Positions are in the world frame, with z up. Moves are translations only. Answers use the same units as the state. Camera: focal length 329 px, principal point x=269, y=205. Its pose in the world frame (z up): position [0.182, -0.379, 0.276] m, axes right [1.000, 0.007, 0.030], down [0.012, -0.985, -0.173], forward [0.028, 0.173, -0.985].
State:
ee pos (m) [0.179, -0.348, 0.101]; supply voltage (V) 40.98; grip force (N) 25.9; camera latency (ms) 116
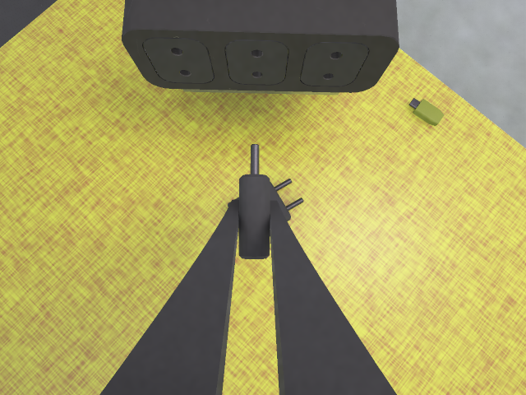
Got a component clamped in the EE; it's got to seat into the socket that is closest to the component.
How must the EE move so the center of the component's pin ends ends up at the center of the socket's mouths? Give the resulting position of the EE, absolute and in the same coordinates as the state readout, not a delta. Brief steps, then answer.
Now at [0.179, -0.348, 0.101]
Move by [0.001, 0.044, 0.007]
x: 0.179 + 0.001 = 0.180
y: -0.348 + 0.044 = -0.304
z: 0.101 + 0.007 = 0.108
Answer: [0.180, -0.304, 0.108]
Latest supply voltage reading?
40.98 V
